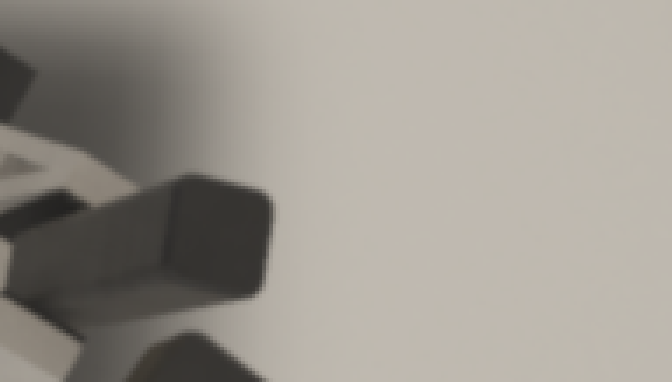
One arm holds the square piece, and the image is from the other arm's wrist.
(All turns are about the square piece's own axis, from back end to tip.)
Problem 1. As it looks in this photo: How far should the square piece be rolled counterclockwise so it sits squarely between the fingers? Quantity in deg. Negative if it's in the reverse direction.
-19.2

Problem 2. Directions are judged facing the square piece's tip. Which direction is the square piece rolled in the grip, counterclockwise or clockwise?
counterclockwise
